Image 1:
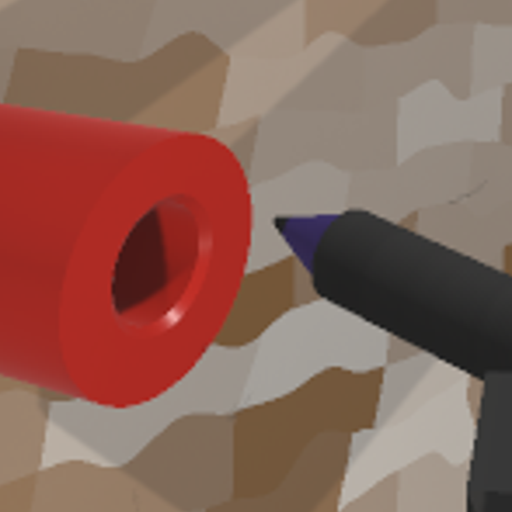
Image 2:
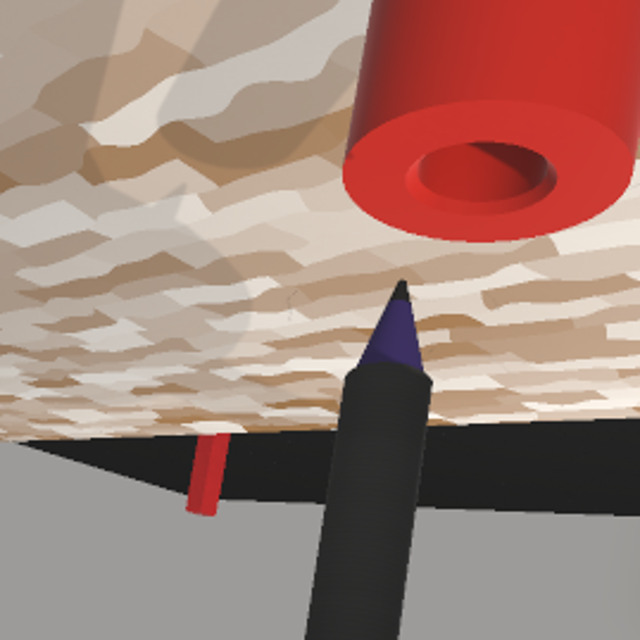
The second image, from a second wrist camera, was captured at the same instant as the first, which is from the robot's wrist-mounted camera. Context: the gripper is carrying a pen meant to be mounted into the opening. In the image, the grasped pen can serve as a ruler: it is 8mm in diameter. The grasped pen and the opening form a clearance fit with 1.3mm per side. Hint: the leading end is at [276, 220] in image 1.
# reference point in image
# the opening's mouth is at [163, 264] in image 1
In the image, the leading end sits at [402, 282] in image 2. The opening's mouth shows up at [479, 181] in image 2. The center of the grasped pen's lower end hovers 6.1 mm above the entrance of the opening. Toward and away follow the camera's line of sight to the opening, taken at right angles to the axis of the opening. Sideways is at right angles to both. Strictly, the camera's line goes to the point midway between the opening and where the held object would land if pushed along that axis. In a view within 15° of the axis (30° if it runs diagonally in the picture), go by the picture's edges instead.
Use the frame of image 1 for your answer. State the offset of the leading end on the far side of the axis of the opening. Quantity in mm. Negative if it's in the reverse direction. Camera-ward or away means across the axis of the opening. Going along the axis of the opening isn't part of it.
7.1
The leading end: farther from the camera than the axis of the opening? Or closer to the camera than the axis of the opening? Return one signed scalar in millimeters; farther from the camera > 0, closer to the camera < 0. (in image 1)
7.1
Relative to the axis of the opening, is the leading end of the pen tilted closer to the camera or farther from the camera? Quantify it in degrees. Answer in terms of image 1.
farther, 5°
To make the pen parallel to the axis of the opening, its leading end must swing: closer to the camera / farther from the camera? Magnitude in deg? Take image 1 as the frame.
closer, 5°
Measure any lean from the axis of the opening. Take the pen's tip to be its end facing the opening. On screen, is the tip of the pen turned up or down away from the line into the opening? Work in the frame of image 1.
up
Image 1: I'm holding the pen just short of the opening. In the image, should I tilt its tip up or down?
Down
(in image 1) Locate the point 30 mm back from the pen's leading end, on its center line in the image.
[490, 324]
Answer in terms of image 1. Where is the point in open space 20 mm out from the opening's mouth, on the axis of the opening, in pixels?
[320, 299]
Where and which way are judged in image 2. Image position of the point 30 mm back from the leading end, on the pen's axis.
[359, 582]
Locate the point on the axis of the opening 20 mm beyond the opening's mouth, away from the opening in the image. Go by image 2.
[438, 410]
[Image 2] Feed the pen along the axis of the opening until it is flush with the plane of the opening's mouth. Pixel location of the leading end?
[413, 219]
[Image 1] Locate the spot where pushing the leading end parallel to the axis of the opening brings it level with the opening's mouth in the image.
[232, 212]
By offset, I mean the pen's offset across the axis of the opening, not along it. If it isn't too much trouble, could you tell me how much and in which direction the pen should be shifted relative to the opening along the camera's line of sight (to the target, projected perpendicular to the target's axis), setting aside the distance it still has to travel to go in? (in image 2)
7.4 mm toward the camera
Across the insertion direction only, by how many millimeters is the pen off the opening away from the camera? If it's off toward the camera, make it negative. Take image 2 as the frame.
+7.4 mm
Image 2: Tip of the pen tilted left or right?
Left
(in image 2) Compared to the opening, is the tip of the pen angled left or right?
Left.
